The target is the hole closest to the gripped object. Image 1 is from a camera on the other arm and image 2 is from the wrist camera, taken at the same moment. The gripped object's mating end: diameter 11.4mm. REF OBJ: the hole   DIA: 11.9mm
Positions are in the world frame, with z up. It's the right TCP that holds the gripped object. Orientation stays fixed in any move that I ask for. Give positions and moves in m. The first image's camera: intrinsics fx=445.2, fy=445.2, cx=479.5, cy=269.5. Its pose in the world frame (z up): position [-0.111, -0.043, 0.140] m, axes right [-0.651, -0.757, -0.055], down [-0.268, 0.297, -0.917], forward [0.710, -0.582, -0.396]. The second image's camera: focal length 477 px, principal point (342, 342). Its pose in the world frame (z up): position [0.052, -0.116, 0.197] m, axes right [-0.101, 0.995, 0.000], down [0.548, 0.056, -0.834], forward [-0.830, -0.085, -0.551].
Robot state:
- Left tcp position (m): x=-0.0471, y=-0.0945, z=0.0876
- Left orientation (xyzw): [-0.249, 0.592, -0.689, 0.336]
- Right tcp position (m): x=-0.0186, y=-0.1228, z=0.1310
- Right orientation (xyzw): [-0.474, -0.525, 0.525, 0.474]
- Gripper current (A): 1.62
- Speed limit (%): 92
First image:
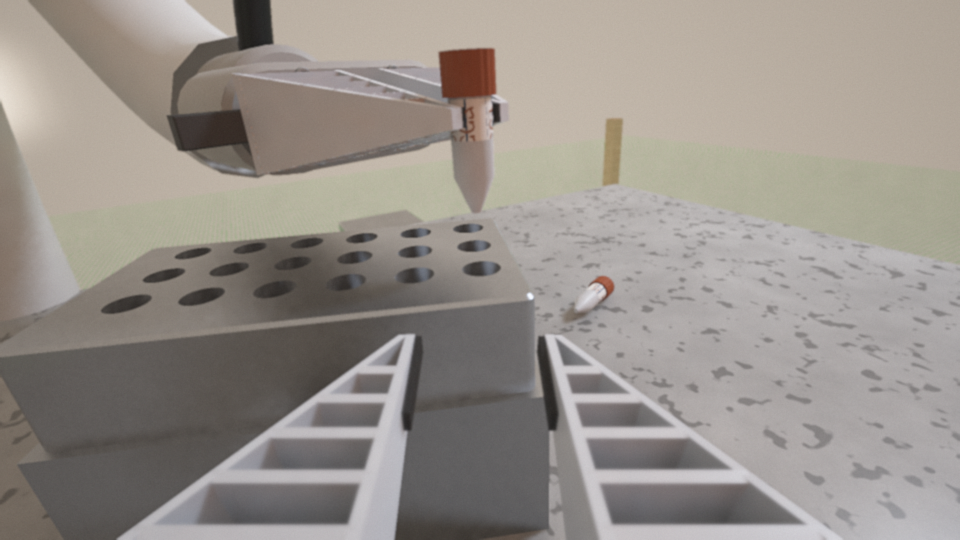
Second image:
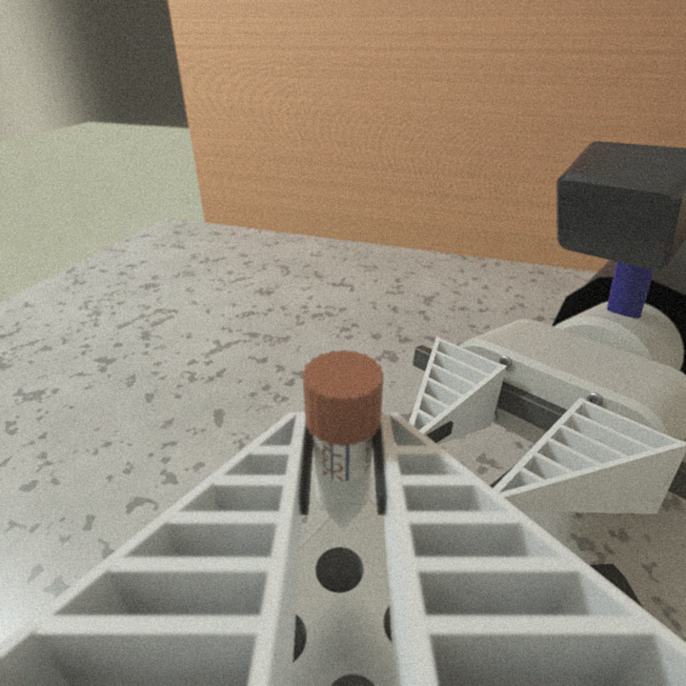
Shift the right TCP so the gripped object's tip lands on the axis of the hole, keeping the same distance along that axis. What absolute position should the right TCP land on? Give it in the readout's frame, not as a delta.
x=-0.0184, y=-0.1236, z=0.1310
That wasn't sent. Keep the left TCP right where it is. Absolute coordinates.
x=-0.0471, y=-0.0945, z=0.0876
